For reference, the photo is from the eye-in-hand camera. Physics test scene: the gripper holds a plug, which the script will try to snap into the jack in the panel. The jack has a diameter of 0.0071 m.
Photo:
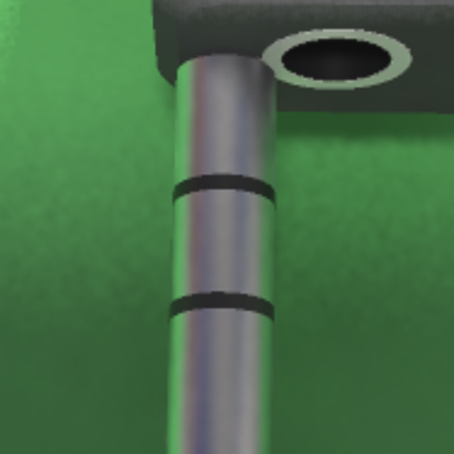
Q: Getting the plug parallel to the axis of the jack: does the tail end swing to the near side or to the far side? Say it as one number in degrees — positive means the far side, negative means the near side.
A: 2
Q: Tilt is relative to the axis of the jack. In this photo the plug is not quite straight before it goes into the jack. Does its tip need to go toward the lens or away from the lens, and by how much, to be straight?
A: Toward the lens, 2°
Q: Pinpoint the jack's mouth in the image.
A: (336, 59)
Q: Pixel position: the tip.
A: (226, 62)
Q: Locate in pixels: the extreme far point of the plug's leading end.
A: (227, 76)
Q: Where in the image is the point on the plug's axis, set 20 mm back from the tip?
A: (220, 364)
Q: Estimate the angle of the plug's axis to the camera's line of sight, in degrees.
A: 65°
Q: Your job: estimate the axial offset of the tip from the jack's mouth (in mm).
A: 0 mm
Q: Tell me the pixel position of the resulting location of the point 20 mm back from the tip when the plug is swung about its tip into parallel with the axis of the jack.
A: (222, 367)
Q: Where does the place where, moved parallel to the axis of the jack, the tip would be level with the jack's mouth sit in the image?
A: (226, 59)
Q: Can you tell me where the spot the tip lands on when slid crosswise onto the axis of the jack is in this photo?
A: (336, 63)
